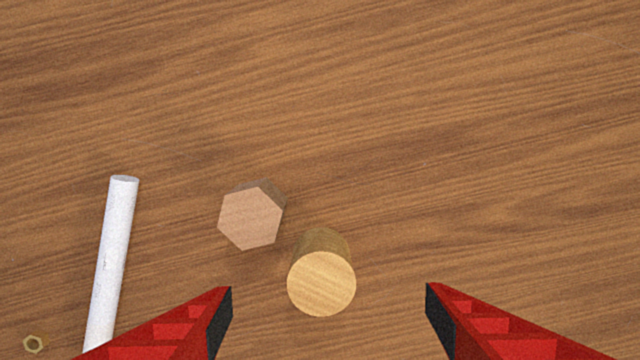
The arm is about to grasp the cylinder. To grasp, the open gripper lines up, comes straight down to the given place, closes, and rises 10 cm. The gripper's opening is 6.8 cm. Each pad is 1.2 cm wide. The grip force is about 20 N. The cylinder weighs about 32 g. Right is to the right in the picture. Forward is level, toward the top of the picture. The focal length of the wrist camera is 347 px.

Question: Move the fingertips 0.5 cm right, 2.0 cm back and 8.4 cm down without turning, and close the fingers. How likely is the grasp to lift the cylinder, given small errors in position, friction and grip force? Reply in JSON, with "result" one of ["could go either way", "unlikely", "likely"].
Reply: {"result": "likely"}

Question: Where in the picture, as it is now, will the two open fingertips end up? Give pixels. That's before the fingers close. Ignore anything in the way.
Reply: (277, 260) and (390, 258)

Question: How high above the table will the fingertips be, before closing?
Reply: 2.9 cm

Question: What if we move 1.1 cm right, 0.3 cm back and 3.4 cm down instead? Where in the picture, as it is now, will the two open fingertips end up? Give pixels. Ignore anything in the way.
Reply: (276, 268) and (427, 266)

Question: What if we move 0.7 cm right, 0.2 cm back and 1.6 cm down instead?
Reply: (260, 286) and (430, 283)

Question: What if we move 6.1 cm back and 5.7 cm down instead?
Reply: (263, 352) and (388, 349)

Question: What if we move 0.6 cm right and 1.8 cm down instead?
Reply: (259, 278) and (427, 275)
